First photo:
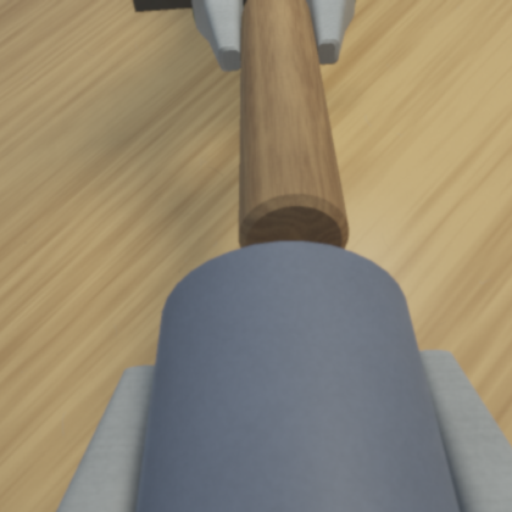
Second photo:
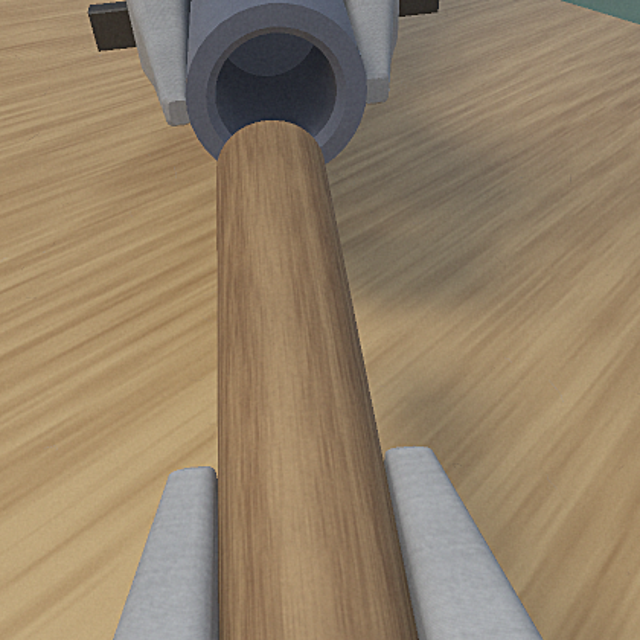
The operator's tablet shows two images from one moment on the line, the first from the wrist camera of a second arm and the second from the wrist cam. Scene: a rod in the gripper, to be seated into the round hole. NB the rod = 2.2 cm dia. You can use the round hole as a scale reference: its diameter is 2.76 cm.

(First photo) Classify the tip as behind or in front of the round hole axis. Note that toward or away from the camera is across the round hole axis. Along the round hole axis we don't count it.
Behind
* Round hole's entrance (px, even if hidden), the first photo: [284, 331]
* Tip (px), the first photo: [294, 243]
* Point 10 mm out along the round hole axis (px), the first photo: [281, 286]
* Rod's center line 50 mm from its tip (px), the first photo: [283, 108]
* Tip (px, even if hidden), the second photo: [270, 167]
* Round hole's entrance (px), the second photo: [276, 100]
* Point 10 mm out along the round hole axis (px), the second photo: [279, 122]
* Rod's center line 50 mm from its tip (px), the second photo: [287, 341]
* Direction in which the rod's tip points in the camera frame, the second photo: [-0.06, -0.75, 0.65]
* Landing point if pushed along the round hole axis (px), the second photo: [264, 111]
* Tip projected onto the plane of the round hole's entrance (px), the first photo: [301, 338]
